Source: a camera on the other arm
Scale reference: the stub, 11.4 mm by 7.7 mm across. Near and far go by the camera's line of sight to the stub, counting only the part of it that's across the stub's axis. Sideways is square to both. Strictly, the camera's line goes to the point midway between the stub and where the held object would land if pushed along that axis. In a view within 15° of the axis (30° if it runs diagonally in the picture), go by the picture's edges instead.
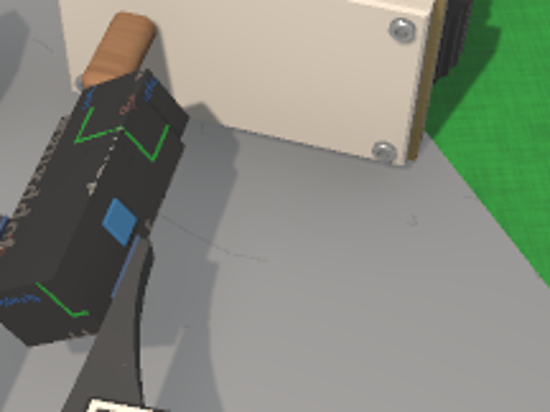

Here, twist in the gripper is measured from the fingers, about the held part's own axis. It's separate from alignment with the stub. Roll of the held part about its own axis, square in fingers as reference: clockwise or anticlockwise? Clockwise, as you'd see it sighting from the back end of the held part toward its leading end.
Anticlockwise

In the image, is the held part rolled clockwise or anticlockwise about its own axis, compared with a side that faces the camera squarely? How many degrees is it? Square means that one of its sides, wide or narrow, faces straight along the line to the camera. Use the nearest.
34 degrees clockwise

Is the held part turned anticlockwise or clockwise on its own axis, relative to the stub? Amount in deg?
36 degrees anticlockwise
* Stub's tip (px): x=101, y=91
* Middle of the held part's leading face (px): x=136, y=103
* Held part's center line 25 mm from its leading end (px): x=100, y=182
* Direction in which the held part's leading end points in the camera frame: [0.26, -0.77, 0.58]
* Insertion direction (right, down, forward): [0.28, -0.77, 0.57]

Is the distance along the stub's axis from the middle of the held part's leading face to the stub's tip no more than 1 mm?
Yes
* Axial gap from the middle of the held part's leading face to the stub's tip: 0.4 mm
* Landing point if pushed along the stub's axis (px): x=136, y=102
